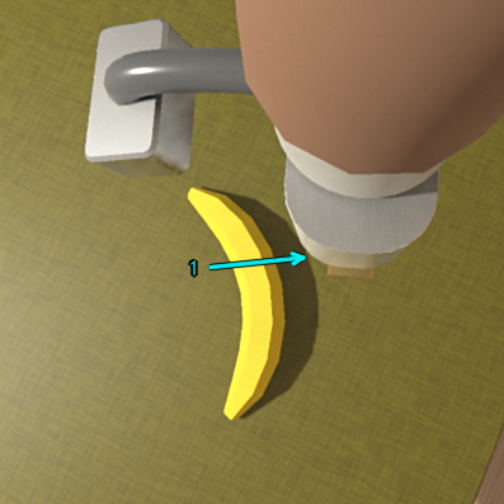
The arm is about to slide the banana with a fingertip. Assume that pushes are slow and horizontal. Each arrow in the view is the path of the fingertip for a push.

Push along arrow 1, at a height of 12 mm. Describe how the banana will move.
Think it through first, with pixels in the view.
The push goes from (210, 267) to (302, 257).
In the view, it goes mostly right.
The center of mass is at (248, 291).
The push's line passes above the center of mass.
Pushing right, above the center of mass, turns it clockwise.
Answer: It slides, and turns clockwise by about 40° (seen from above).
